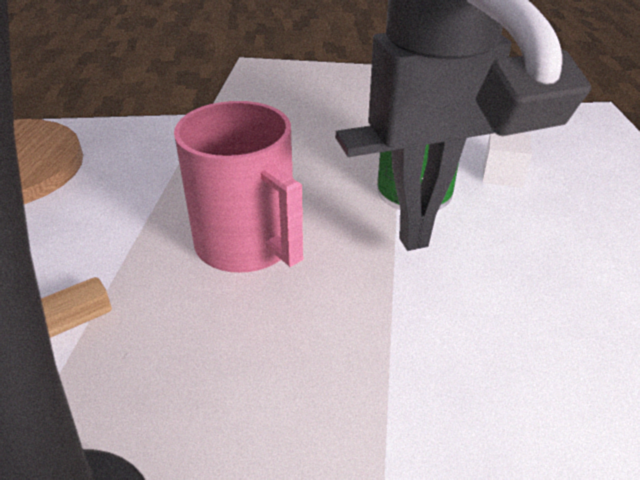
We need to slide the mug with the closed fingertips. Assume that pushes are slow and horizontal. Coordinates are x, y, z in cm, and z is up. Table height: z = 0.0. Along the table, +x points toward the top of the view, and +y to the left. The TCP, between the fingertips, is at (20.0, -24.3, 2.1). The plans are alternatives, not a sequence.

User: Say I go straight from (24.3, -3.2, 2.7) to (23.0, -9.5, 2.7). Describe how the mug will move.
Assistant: It slides along with almost no turn.

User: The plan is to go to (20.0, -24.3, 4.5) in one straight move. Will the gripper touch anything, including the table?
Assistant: No.

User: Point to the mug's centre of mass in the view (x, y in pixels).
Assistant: (244, 198)

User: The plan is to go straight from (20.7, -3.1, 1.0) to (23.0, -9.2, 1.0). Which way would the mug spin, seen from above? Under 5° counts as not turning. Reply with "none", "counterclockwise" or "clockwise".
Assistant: clockwise

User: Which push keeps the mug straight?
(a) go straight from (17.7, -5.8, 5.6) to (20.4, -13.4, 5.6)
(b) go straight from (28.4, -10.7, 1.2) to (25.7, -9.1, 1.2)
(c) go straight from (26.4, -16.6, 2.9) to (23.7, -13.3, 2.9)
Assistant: (c)
